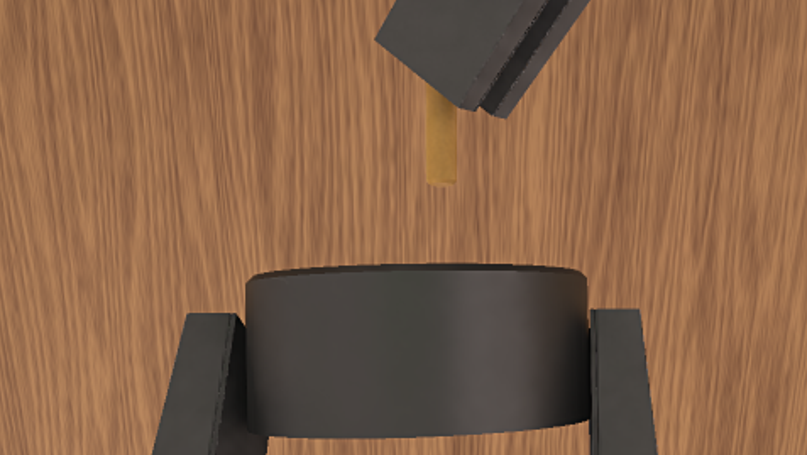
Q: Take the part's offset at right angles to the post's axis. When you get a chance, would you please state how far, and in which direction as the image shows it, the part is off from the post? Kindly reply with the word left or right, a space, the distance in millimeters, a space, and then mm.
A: left 3 mm
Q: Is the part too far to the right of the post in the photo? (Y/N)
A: N
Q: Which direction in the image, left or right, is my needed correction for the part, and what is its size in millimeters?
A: Right, 3 mm
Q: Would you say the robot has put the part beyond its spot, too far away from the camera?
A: No
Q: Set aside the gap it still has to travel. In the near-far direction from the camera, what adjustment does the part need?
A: Move it farther from the camera.
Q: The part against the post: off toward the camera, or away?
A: toward the camera
